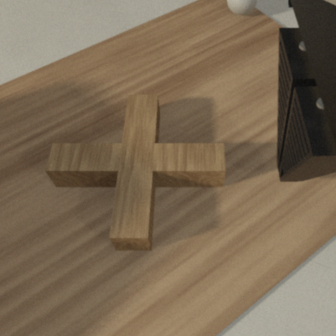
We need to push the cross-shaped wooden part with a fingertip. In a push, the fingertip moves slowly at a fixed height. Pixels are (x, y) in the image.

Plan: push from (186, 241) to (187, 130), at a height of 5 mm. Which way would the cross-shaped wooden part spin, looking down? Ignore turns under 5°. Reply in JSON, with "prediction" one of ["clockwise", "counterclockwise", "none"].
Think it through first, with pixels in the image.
In the image, it goes mostly up.
The center of mass is at (138, 165). Projected to the push's height, it's at (139, 169).
The push's line passes right of the center of mass.
Pushing up, right of the center of mass, turns it counterclockwise.
Answer: {"prediction": "counterclockwise"}
